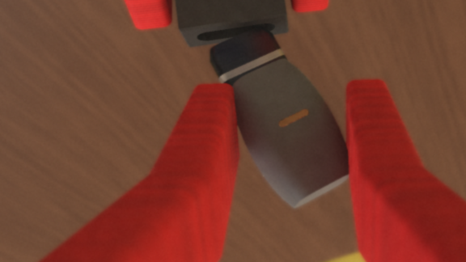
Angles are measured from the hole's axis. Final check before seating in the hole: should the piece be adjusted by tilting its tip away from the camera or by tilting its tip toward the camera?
It should be adjusted by tilting its tip 2° toward the camera.

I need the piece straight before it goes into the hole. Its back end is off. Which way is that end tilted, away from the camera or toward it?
Toward the camera.

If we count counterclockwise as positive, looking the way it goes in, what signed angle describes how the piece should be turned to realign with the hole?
11°

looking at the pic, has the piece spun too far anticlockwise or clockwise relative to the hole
clockwise

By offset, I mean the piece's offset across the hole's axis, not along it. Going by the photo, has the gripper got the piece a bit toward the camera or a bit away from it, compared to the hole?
A bit toward the camera, 2.1 mm.

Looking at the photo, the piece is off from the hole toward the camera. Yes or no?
Yes

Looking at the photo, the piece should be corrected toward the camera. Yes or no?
No

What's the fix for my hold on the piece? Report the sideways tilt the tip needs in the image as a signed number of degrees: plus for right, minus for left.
20°

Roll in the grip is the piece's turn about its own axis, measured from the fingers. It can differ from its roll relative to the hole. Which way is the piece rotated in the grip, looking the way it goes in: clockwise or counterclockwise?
clockwise
